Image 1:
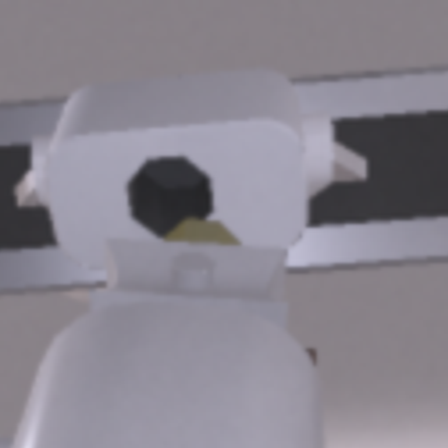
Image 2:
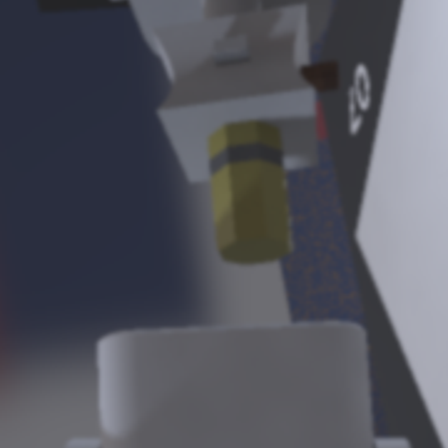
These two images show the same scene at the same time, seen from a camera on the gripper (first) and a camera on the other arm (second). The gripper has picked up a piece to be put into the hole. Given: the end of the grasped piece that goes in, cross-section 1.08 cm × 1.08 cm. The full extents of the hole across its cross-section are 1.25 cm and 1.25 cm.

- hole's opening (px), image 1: (170, 197)
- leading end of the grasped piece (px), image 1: (202, 254)
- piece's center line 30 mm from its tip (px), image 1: (185, 380)
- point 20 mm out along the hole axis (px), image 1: (162, 264)
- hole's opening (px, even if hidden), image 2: (227, 344)
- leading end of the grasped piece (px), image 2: (255, 252)
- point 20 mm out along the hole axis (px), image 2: (221, 216)
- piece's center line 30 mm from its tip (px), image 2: (238, 62)
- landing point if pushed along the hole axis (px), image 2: (260, 338)
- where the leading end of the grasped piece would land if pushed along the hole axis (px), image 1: (204, 212)

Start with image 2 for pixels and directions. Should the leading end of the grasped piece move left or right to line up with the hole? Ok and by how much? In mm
left, 4.8 mm

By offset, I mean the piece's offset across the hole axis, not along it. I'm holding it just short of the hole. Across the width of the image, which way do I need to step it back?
To the left.

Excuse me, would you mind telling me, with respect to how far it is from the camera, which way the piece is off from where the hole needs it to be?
Too near the camera

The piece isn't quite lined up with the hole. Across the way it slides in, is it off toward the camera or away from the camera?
toward

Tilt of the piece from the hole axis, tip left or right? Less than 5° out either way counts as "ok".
ok

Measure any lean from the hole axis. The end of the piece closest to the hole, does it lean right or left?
It leans right.
